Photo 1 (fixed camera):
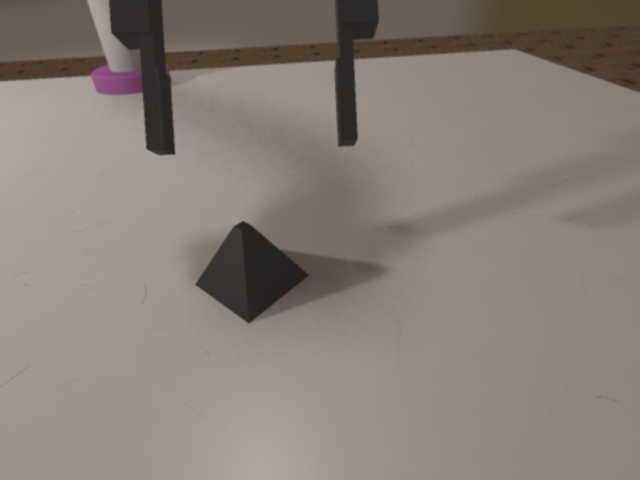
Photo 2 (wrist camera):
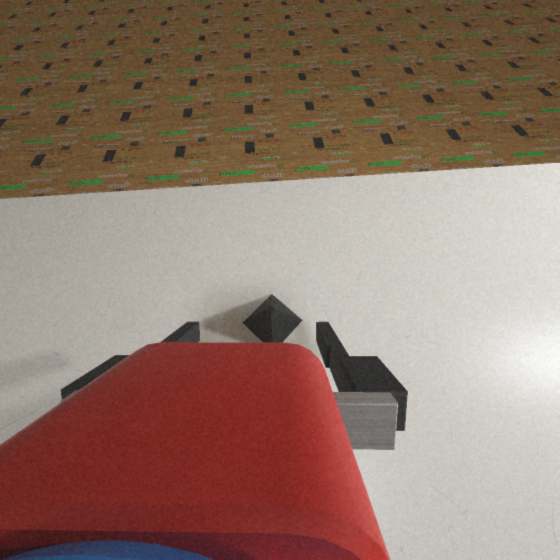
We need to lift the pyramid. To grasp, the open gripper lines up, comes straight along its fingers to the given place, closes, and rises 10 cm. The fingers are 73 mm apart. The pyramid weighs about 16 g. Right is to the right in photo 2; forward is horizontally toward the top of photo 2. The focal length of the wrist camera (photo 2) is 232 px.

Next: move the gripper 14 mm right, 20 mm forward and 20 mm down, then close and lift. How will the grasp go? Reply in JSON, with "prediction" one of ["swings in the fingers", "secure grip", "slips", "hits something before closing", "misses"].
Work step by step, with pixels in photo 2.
Open fingertips: (231, 311) and (329, 311)
Their height above the table: 35 mm
Way in: clear.
Between the pads: nothing. They close 3 mm short of it.
Answer: {"prediction": "misses"}
